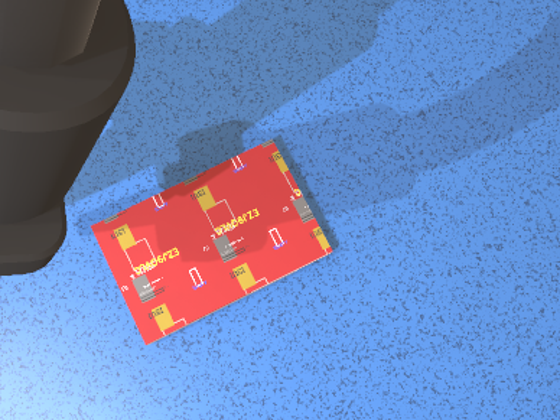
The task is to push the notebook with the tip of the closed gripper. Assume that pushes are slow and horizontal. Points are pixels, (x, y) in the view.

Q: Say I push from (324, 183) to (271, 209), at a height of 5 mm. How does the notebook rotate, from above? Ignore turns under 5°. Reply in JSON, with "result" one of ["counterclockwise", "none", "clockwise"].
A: {"result": "none"}

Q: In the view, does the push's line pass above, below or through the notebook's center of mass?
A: Through it

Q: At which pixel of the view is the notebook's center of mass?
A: (211, 240)

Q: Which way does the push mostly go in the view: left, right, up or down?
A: left
